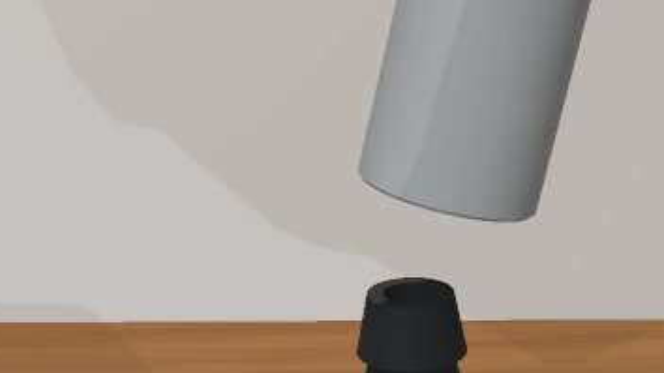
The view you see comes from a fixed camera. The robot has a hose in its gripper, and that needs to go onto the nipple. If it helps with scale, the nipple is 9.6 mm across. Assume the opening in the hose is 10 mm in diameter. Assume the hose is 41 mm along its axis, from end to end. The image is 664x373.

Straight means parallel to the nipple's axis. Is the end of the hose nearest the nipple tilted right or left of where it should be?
left

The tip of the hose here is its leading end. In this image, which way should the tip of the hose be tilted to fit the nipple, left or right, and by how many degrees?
Right, 14 degrees

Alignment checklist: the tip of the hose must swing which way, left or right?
right

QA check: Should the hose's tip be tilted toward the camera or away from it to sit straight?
The tip should be tilted 5° away from the camera.

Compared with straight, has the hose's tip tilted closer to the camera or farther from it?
Closer to the camera.

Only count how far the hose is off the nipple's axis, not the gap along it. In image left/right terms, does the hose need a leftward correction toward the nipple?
Yes

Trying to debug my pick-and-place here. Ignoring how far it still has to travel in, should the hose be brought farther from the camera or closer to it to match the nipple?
Farther
